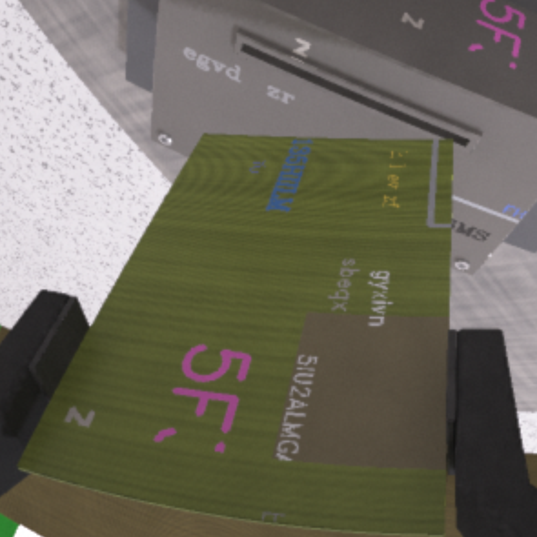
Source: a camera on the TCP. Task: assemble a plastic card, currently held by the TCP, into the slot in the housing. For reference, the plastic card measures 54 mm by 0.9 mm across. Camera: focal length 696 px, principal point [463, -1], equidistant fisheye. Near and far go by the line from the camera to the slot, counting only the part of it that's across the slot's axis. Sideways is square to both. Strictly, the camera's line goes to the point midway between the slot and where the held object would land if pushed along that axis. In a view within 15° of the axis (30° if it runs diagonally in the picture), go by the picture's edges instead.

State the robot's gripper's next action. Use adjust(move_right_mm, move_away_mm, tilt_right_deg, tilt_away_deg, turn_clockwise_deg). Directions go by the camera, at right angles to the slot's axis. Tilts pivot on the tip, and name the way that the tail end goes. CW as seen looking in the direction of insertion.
adjust(2.0, 0.2, -3, 18, 23)
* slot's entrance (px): [353, 96]
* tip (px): [324, 139]
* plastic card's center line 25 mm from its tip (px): [300, 211]
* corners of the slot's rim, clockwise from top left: [241, 42], [470, 140], [466, 147], [240, 50]
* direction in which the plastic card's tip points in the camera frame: [0.00, -0.35, 0.94]
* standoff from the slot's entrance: 14.7 mm
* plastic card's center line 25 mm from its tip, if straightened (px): [282, 233]
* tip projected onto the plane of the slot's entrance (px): [345, 92]
